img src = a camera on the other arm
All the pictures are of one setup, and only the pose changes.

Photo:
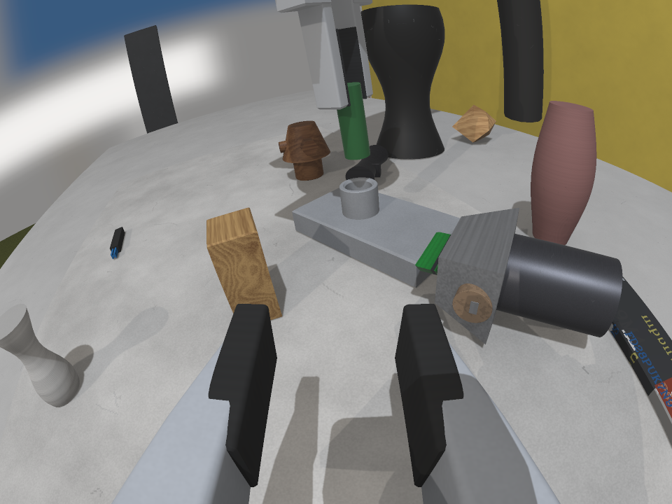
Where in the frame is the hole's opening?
[358, 184]
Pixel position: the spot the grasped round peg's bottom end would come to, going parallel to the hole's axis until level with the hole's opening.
[360, 180]

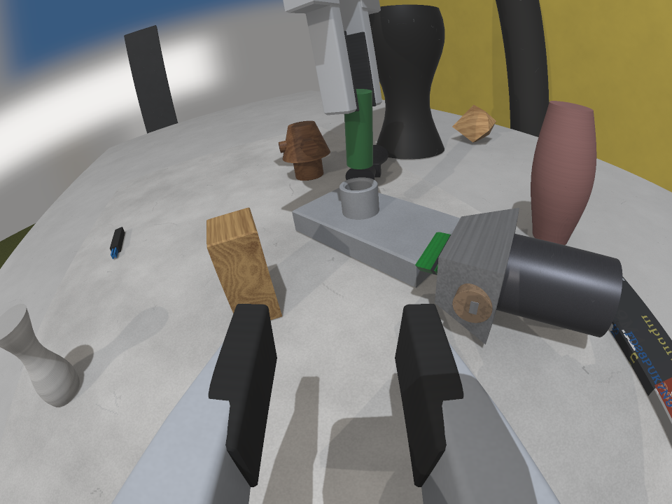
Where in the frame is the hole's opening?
[358, 184]
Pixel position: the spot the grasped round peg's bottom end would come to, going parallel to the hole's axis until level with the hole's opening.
[361, 184]

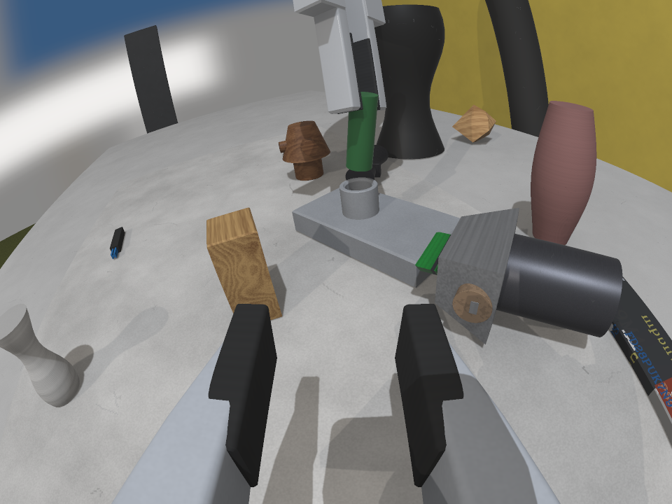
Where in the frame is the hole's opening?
[358, 184]
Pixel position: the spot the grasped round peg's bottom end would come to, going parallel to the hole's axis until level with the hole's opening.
[360, 184]

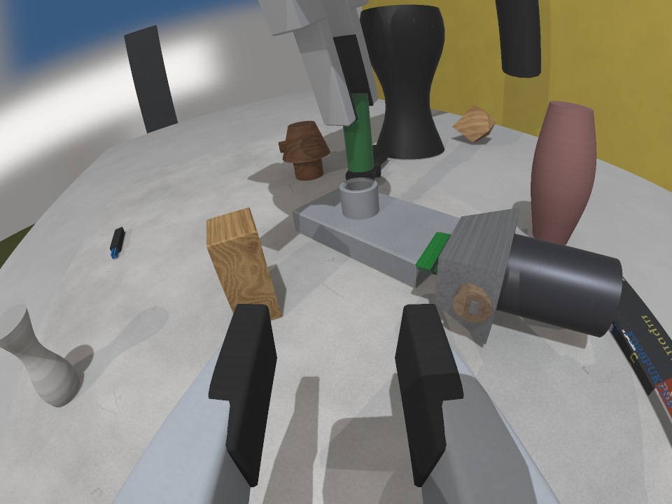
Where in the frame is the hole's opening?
[358, 184]
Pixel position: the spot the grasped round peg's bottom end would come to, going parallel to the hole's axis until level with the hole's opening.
[362, 184]

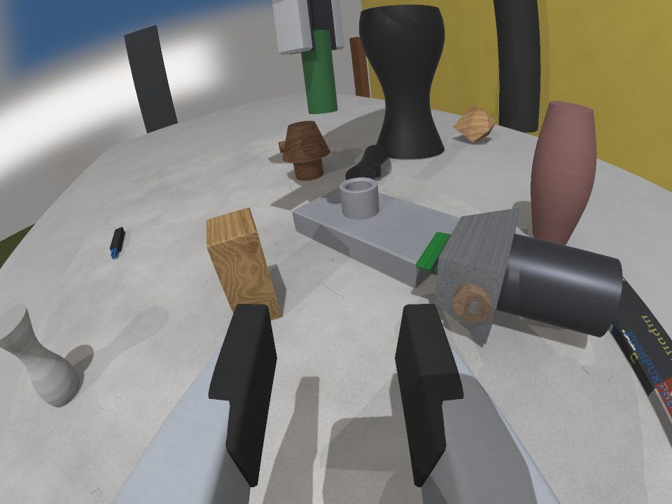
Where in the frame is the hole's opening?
[358, 184]
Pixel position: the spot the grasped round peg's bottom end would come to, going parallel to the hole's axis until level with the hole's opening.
[334, 193]

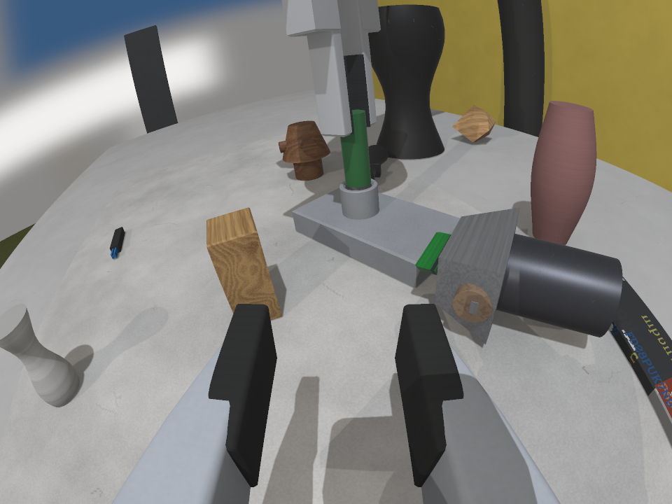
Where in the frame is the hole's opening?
[358, 184]
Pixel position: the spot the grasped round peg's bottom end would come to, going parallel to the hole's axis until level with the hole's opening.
[358, 184]

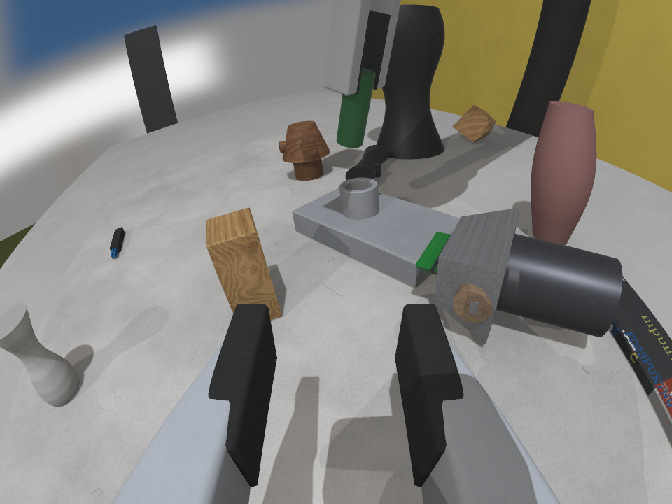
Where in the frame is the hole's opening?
[358, 184]
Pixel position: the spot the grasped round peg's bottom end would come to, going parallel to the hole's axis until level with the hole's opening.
[354, 183]

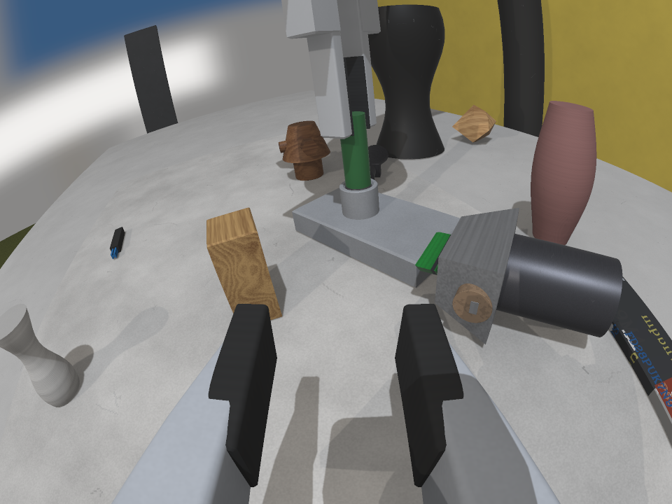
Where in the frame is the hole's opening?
[358, 184]
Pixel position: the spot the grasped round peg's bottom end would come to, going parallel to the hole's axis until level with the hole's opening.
[358, 184]
